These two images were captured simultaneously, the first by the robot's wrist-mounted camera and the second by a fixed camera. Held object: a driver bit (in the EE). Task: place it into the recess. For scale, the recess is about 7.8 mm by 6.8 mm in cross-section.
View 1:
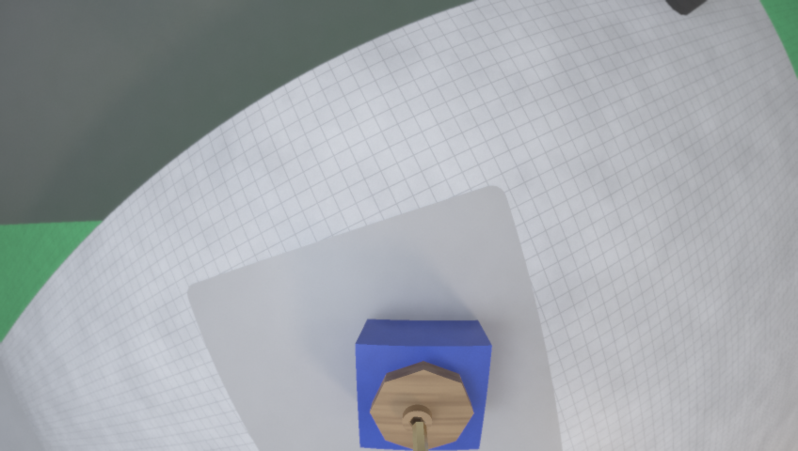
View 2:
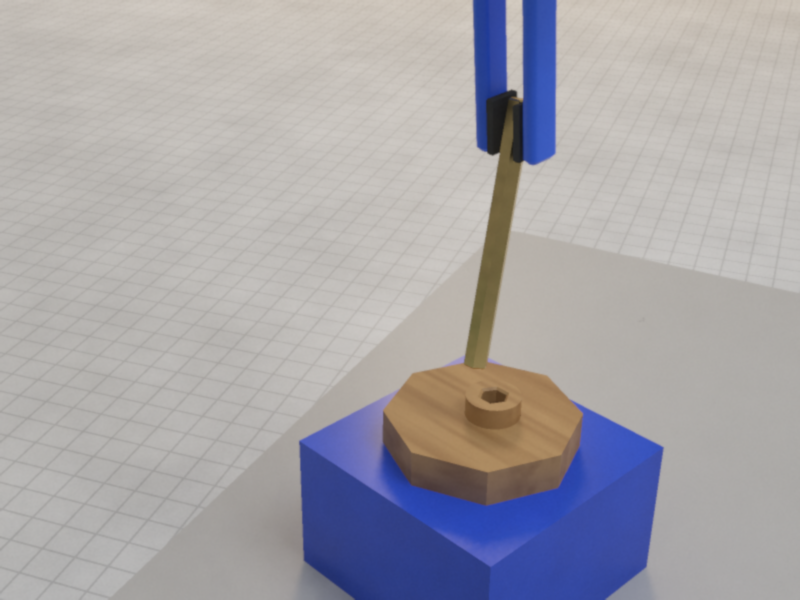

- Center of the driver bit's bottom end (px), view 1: (419, 425)
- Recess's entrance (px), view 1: (417, 422)
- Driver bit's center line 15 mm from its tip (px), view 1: (420, 448)
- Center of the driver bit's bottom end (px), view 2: (475, 365)
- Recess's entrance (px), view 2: (493, 395)
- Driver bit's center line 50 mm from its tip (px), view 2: (506, 186)
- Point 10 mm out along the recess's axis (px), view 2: (495, 364)
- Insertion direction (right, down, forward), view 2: [-0.01, 0.88, 0.48]
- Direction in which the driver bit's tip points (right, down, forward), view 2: [-0.14, 0.95, 0.28]
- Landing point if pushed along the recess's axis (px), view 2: (473, 403)
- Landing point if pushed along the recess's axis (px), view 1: (419, 411)
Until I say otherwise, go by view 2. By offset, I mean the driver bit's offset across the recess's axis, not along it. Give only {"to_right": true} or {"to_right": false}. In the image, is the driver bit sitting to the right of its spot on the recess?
{"to_right": false}
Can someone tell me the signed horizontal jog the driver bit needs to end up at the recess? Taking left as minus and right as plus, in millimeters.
+6 mm
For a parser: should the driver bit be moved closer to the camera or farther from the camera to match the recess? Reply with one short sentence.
It should be moved farther from the camera.
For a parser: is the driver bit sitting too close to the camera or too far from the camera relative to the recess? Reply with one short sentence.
It is too close to the camera.
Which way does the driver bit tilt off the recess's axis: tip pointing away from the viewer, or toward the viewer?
Toward
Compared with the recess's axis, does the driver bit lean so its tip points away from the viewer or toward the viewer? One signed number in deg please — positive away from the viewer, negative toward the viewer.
-13.0
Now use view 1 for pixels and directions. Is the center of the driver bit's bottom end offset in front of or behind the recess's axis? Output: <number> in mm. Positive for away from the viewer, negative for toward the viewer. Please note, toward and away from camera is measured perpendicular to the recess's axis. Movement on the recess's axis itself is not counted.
-7
